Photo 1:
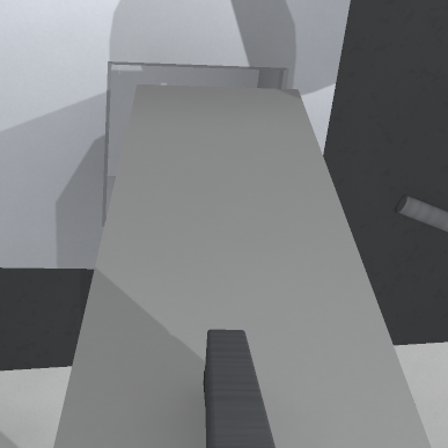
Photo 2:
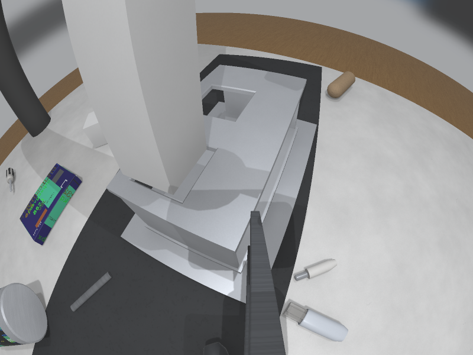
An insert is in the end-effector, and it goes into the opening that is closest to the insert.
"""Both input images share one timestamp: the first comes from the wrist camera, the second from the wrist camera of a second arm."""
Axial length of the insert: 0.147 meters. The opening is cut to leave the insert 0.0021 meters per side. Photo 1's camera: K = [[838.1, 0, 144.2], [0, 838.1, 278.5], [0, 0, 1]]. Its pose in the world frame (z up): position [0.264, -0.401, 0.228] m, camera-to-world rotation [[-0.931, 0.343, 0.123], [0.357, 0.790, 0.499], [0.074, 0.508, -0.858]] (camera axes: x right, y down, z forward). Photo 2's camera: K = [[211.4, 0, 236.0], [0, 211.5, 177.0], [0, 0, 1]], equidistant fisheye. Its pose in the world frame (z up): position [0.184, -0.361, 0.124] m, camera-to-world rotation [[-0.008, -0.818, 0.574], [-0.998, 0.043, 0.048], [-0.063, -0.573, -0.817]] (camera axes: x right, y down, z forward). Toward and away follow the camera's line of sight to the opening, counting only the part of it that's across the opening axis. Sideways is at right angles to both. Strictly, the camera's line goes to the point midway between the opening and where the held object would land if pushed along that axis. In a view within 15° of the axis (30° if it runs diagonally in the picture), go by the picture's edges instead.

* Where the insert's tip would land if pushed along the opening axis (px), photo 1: (208, 151)
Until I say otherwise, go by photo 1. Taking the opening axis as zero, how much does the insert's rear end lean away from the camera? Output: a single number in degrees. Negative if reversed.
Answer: -4
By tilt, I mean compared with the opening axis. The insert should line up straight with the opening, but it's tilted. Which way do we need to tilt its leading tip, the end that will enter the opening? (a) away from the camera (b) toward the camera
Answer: b
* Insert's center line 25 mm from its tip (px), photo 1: (214, 201)
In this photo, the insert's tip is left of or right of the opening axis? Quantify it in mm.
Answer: 4.2 mm right
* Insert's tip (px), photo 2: (164, 161)
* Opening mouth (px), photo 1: (191, 150)
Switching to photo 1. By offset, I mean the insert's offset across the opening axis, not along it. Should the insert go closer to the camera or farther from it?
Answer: Closer
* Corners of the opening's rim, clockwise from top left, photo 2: (165, 134), (216, 148), (181, 202), (130, 178)
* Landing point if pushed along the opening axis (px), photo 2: (168, 168)
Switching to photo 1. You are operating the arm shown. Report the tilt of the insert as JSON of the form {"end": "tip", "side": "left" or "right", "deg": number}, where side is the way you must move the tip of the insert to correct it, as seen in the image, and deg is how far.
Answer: {"end": "tip", "side": "left", "deg": 6}
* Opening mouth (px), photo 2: (172, 163)
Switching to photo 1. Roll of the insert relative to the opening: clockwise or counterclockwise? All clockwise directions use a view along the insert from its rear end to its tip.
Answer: Counterclockwise
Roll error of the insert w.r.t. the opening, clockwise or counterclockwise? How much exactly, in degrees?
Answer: 2° counterclockwise
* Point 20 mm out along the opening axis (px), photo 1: (201, 181)
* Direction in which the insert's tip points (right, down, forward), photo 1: [0.06, -0.48, 0.88]
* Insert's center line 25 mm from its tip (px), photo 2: (154, 128)
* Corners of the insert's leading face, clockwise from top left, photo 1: (137, 84), (298, 89), (282, 235), (135, 229)
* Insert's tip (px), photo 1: (212, 162)
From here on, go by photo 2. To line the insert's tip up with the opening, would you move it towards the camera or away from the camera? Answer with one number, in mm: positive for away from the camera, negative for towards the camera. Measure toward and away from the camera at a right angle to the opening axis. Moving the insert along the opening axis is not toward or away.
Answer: 2.5
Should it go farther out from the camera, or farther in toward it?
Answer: Farther out from the camera, 2.5 mm.
